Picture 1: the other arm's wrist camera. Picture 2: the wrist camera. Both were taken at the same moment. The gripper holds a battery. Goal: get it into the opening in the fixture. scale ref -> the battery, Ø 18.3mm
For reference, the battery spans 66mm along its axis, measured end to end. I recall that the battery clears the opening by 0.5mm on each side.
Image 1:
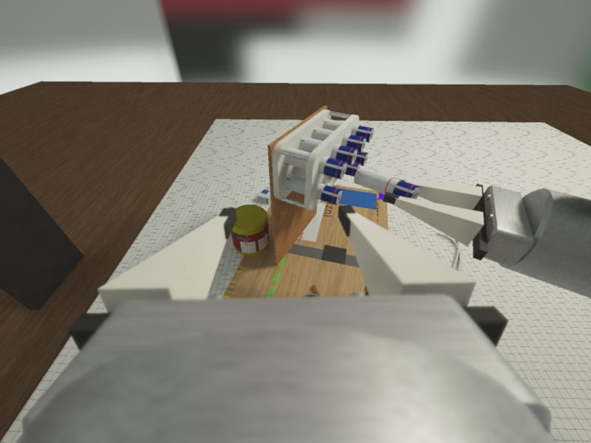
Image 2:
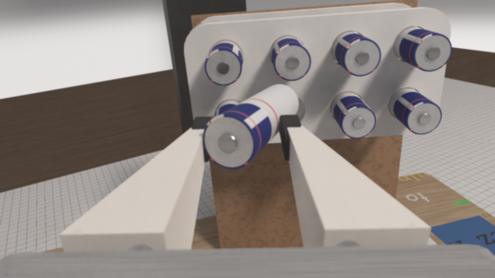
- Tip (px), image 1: [358, 175]
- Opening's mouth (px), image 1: [330, 177]
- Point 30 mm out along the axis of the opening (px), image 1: [353, 184]
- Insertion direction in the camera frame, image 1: [-0.87, -0.33, 0.37]
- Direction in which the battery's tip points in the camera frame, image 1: [-0.65, -0.41, 0.64]
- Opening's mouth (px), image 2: [288, 111]
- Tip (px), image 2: [279, 103]
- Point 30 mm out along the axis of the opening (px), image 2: [294, 131]
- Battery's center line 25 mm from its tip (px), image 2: [264, 114]
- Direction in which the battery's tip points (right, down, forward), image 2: [0.33, -0.28, 0.90]
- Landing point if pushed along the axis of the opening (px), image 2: [274, 83]
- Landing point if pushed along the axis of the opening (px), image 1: [329, 167]

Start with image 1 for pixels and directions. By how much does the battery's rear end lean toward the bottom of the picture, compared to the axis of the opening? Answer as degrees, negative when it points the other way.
3

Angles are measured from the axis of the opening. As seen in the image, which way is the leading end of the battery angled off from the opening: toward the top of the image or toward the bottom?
top

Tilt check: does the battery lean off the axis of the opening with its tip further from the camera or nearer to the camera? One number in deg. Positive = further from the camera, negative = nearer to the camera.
20

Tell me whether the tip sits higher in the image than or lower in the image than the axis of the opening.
Higher

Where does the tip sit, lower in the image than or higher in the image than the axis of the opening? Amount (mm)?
10.5 mm higher

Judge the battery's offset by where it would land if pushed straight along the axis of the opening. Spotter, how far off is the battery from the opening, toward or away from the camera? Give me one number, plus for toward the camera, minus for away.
+15.3 mm

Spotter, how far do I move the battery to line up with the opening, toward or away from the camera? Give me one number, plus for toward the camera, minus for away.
-15.3 mm

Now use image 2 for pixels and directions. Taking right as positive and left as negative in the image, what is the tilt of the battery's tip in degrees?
16°

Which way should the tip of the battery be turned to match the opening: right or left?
Left
